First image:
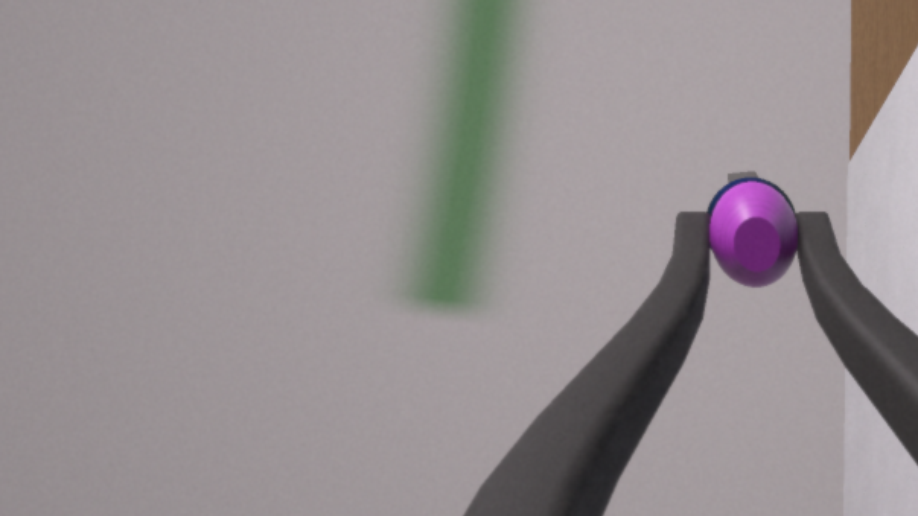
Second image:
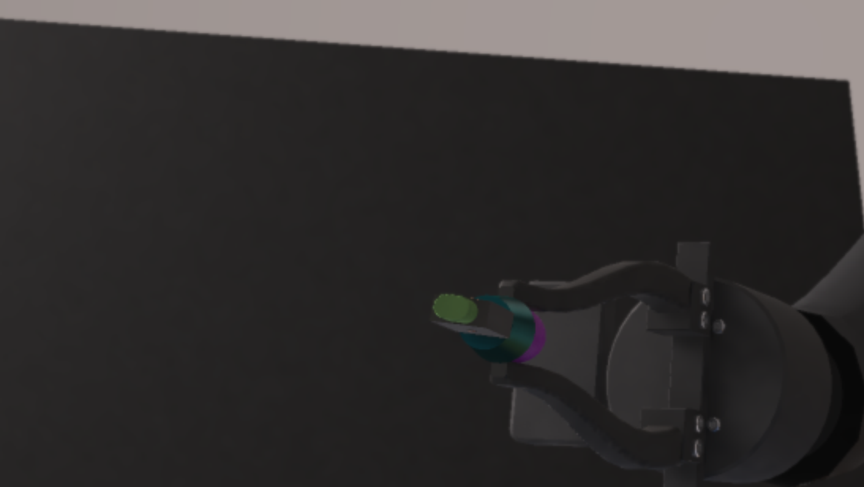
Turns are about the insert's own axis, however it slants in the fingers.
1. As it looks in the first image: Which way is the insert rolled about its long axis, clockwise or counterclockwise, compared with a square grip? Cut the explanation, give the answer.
Counterclockwise
